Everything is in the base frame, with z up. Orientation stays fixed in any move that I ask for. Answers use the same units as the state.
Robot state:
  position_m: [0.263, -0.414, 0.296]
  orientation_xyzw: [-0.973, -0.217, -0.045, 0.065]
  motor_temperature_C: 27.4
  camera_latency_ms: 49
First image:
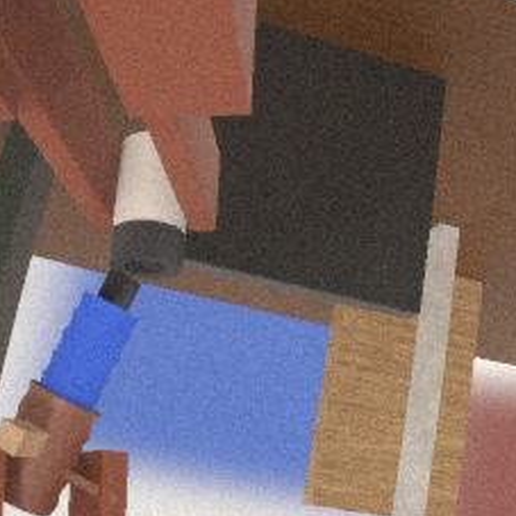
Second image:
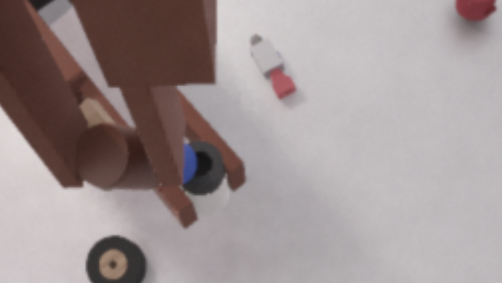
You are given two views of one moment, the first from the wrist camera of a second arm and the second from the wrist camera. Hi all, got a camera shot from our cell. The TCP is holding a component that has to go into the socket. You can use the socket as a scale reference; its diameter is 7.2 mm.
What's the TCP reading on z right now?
0.296 m
